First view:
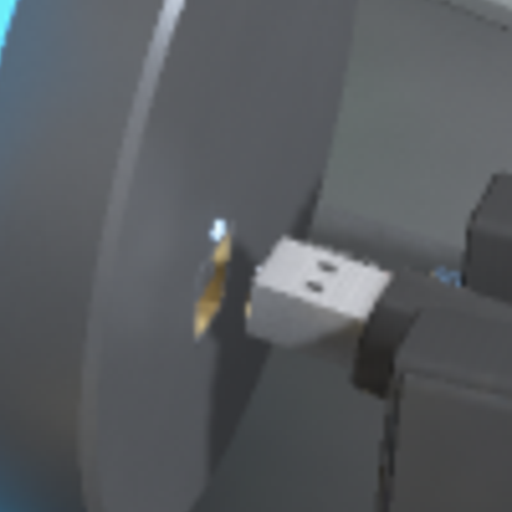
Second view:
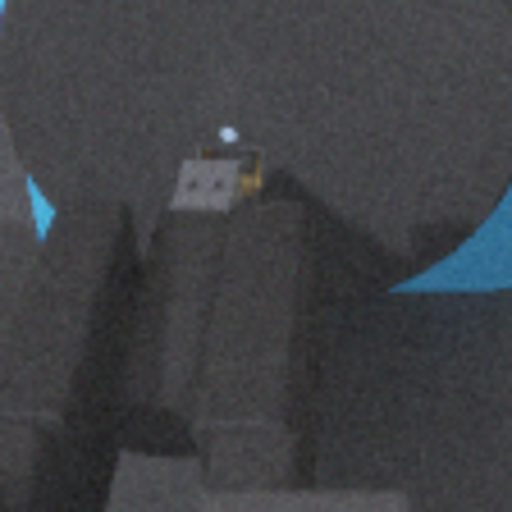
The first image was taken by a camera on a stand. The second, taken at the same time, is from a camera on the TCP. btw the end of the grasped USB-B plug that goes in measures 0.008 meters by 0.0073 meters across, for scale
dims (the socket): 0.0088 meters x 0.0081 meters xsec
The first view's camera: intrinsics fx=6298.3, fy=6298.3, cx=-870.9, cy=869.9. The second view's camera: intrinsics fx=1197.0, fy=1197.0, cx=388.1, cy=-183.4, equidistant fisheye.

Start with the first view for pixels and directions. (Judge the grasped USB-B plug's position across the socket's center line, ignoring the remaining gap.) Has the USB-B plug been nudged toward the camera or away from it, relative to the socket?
Toward it

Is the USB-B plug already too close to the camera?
Yes

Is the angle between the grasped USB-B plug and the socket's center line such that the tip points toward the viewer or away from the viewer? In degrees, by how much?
2° toward
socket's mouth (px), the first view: (211, 286)
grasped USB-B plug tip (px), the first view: (260, 287)
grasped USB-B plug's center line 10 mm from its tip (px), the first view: (356, 320)
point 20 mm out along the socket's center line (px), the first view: (407, 334)
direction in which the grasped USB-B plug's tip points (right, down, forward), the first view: [-0.88, -0.35, 0.33]
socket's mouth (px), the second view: (232, 171)
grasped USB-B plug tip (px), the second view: (214, 178)
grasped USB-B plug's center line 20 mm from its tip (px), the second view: (192, 275)
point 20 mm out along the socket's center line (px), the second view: (215, 255)
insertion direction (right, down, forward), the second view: [0.00, -0.31, 0.95]
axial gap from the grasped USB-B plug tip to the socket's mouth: 5.4 mm
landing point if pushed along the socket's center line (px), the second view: (219, 157)
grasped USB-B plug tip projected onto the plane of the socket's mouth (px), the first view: (207, 275)

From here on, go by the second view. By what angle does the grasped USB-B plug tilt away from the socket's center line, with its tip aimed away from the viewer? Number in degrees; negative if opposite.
-6

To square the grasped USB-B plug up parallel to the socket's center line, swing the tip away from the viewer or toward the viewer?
away

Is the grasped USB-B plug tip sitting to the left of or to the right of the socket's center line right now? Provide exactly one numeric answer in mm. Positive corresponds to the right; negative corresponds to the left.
-2.2

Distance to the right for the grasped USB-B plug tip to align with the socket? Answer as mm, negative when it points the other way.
2.2
